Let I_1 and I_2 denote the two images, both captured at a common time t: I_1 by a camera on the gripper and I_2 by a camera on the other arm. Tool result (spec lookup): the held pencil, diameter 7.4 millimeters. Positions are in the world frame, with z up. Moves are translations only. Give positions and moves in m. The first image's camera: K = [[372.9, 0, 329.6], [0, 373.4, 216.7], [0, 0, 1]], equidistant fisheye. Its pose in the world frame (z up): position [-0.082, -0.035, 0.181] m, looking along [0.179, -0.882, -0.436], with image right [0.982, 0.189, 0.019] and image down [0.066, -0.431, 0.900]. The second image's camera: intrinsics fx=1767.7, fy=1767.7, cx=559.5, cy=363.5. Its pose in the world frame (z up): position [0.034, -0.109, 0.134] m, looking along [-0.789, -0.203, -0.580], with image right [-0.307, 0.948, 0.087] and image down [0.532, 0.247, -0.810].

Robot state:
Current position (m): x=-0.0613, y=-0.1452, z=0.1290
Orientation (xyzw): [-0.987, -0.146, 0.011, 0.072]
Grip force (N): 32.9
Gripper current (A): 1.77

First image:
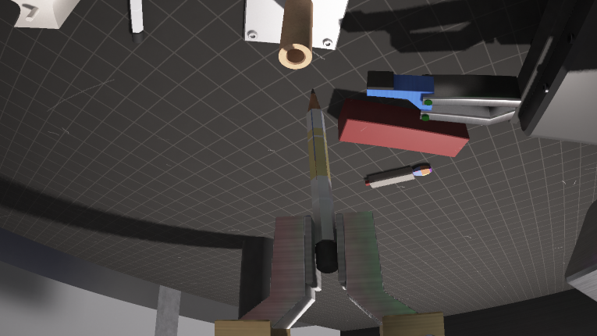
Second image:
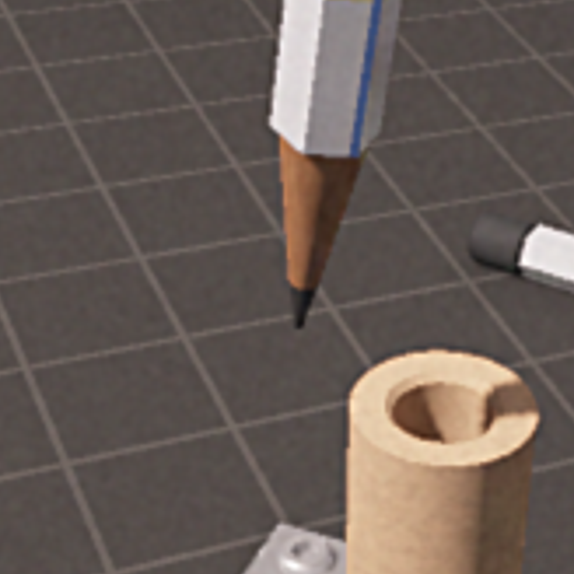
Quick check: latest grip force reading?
32.9 N
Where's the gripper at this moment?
x=-0.0613, y=-0.1452, z=0.1290
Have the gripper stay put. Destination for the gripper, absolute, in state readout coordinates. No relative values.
x=-0.0613, y=-0.1452, z=0.1290
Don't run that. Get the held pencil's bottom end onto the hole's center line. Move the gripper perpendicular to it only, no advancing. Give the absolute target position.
x=-0.0707, y=-0.1366, z=0.1290
